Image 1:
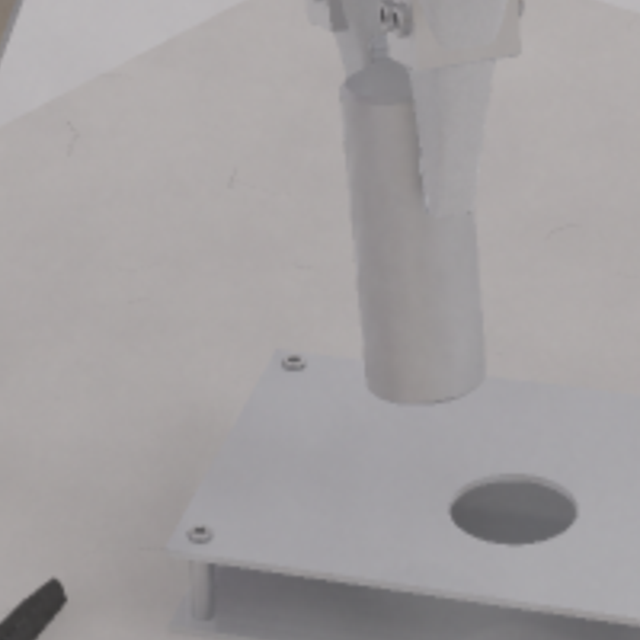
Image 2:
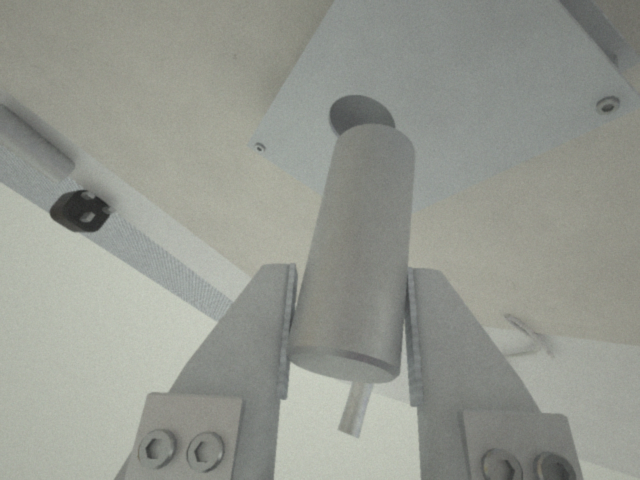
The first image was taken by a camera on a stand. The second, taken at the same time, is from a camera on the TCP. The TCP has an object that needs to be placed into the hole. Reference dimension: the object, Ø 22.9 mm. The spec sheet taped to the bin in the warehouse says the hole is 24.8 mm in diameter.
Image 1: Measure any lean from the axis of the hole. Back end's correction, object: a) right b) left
a
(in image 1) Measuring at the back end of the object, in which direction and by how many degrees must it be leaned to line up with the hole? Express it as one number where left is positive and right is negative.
-5°
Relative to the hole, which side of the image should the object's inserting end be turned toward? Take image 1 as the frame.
Left
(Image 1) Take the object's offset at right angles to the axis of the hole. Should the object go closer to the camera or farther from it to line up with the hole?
Closer
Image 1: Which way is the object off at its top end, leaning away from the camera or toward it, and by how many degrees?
Away from the camera, 8°
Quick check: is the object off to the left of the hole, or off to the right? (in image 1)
It's off to the left.
